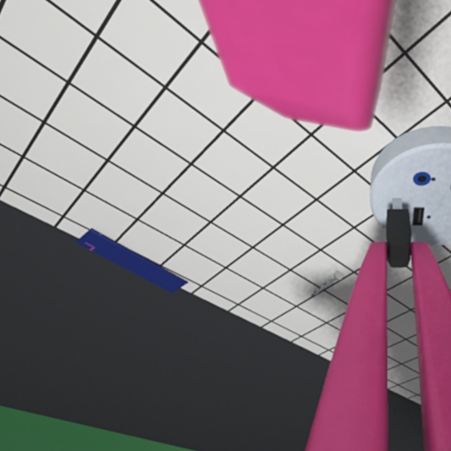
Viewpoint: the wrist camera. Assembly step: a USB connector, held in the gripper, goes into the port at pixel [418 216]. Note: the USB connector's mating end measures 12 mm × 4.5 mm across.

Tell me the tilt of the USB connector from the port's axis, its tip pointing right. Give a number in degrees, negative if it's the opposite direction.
-1

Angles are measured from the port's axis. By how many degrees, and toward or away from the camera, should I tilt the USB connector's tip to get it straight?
8 degrees, toward the camera.

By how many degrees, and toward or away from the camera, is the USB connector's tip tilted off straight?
8 degrees, away from the camera.

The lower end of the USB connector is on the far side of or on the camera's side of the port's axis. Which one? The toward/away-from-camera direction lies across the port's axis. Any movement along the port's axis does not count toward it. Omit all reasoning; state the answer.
camera's side

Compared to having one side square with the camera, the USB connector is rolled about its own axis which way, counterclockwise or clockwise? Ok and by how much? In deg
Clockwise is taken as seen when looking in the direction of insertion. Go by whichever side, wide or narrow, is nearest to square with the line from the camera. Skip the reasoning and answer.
clockwise, 4°
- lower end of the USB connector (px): [396, 208]
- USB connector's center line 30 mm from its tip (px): [399, 249]
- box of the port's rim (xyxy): [412, 207, 424, 225]
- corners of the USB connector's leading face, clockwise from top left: [392, 197], [401, 197], [400, 218], [391, 218]
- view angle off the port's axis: 44°

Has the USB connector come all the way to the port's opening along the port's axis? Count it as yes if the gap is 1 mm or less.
yes
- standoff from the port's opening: 1.0 mm
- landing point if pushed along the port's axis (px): [396, 206]
